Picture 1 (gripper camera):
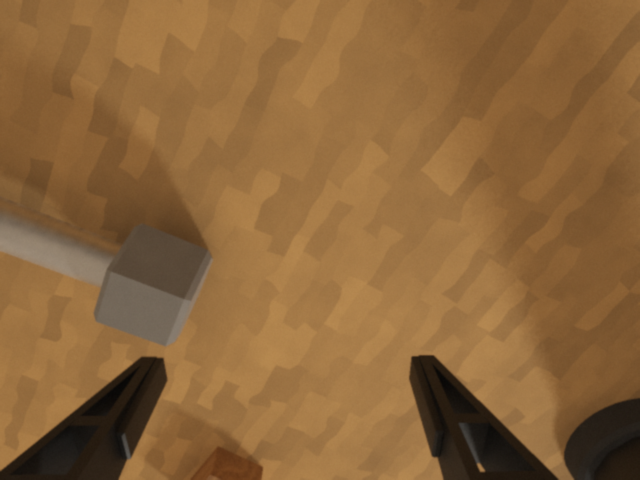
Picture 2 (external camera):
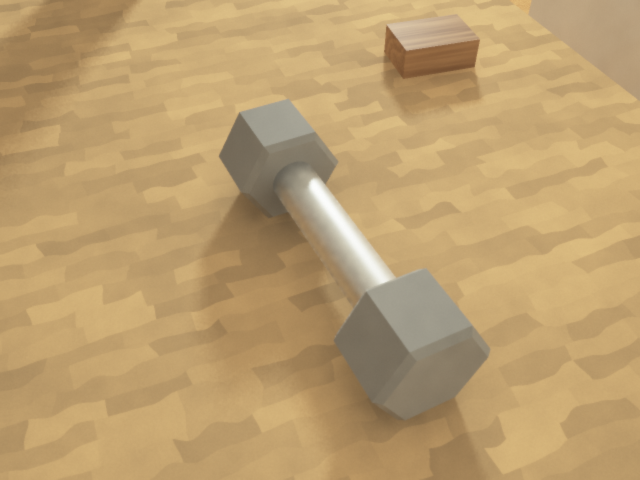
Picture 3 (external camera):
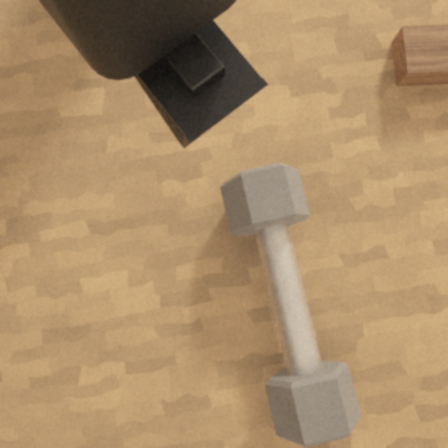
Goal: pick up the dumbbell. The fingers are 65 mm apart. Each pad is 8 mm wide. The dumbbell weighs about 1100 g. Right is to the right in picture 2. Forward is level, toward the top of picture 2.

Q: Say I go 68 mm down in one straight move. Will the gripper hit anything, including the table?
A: No
